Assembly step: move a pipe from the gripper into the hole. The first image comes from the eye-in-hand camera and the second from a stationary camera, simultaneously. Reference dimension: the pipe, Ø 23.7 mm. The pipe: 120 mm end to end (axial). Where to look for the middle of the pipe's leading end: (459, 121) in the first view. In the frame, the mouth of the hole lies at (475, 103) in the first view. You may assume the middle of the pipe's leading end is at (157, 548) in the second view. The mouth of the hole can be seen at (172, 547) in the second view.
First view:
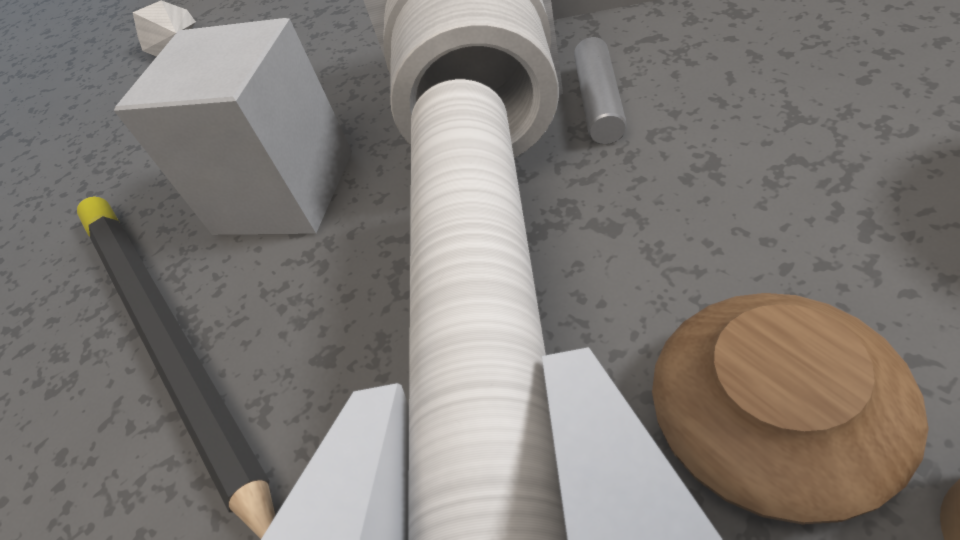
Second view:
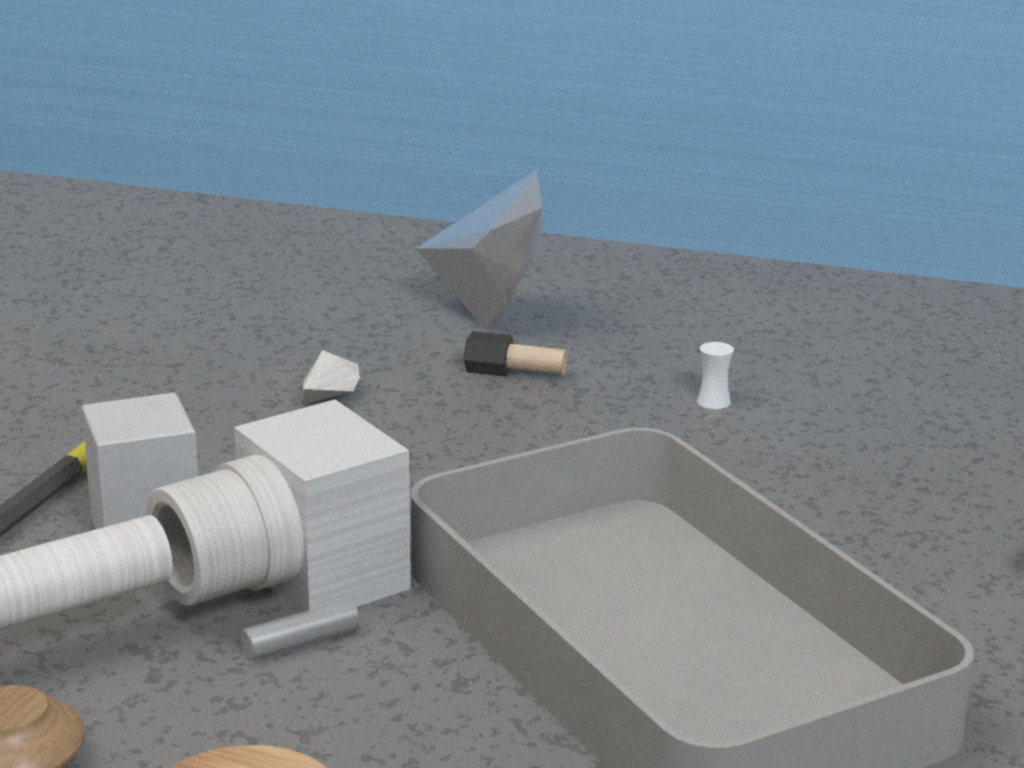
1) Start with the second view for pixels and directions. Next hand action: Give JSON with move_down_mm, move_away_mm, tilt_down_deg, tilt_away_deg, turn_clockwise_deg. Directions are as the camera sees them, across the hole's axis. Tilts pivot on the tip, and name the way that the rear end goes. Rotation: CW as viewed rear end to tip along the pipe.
{"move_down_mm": 1.1, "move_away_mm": -4.9, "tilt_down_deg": 1, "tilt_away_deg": -1, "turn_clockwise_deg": 0}
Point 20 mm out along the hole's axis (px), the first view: (482, 155)
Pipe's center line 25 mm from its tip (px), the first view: (464, 189)
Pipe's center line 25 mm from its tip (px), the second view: (89, 567)
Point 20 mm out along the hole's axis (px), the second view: (118, 563)
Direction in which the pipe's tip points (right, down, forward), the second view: [0.83, -0.22, 0.52]
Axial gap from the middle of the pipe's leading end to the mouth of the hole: 3.5 mm
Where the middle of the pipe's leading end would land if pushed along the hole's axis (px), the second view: (166, 545)
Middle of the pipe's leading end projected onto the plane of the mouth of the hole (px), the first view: (458, 113)

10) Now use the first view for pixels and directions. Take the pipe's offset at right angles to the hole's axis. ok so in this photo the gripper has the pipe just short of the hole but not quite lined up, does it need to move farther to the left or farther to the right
farther to the right
